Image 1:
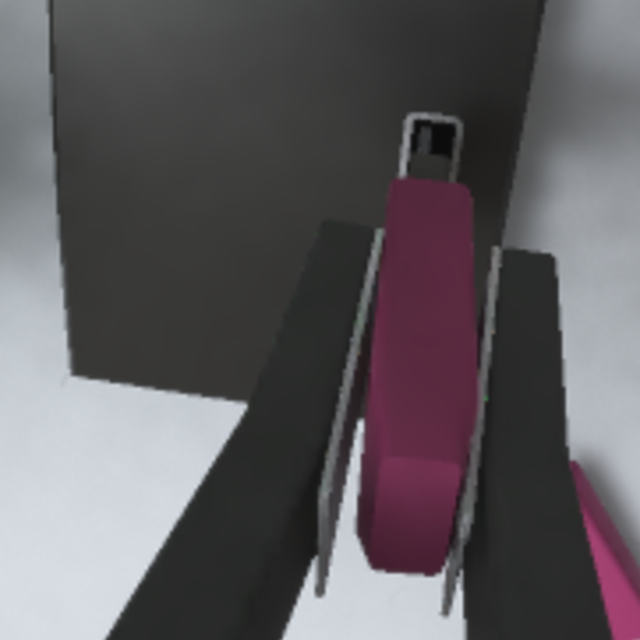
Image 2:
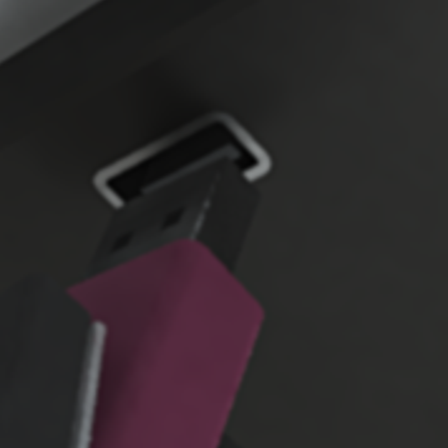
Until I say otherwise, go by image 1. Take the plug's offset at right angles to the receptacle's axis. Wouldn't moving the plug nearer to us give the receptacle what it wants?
Yes
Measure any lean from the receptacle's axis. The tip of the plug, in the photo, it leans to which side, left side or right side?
left
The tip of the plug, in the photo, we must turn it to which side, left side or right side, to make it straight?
right
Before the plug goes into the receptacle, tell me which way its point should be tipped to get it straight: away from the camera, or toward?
Toward
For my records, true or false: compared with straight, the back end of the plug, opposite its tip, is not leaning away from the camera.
True
